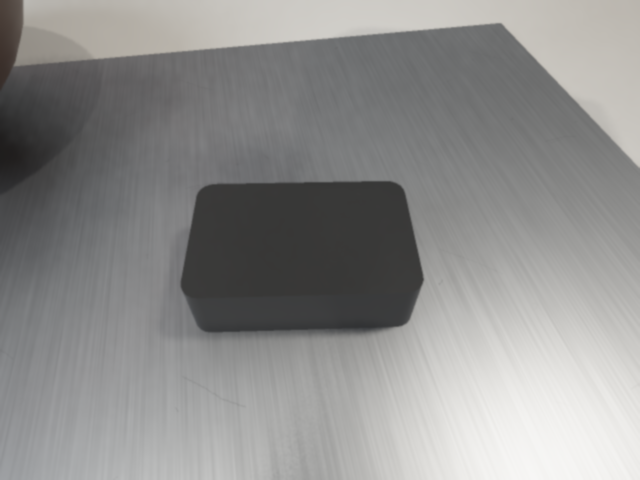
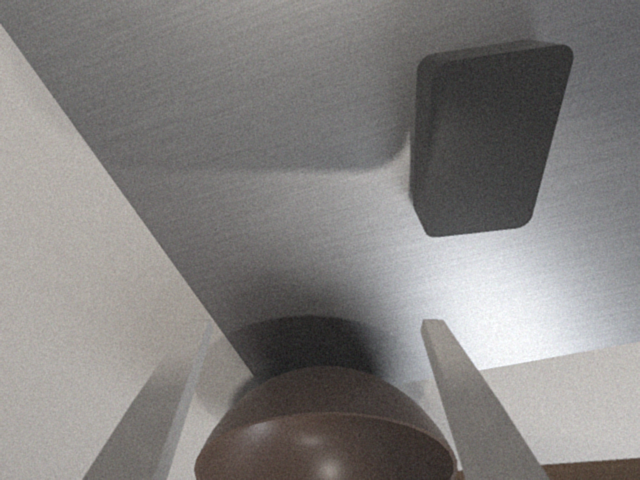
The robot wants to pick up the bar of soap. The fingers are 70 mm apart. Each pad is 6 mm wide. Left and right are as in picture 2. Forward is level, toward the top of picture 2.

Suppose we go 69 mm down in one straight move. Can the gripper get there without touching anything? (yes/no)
yes
